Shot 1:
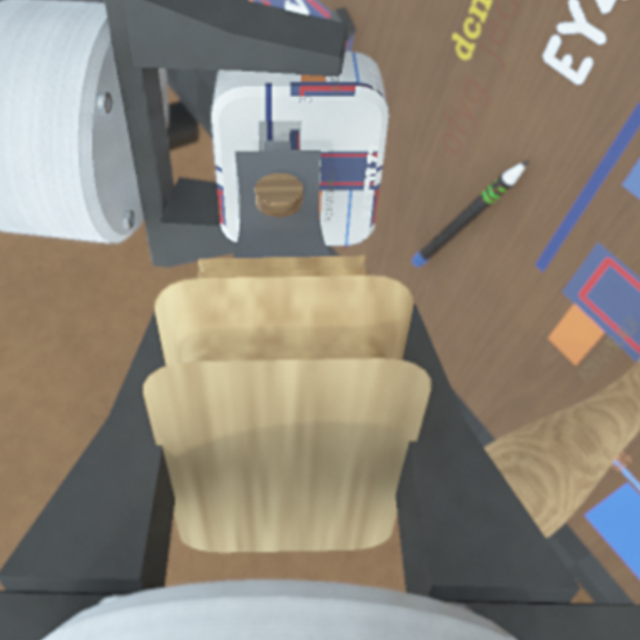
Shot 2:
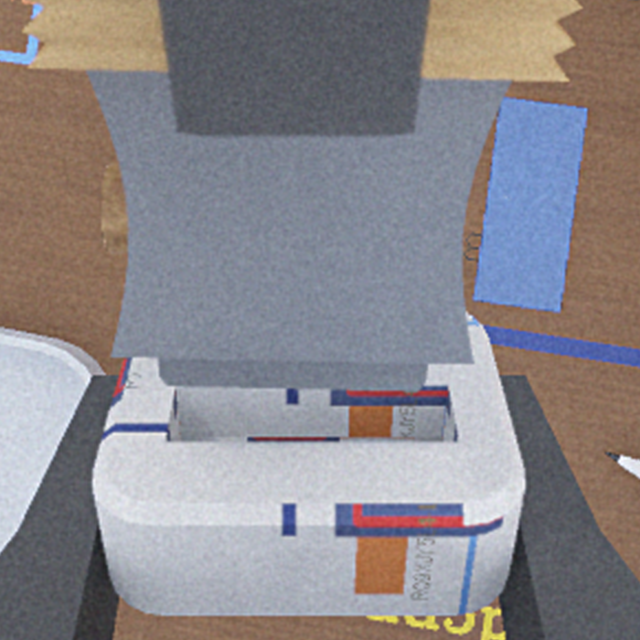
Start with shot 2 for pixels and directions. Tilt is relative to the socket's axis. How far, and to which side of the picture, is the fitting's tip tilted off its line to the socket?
2° to the left
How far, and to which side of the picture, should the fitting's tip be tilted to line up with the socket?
2° to the right
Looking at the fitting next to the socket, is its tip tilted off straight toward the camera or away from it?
Its tip is tilted off toward the camera.
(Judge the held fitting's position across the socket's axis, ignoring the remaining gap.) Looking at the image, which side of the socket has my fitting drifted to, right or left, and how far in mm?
Left, 2.1 mm
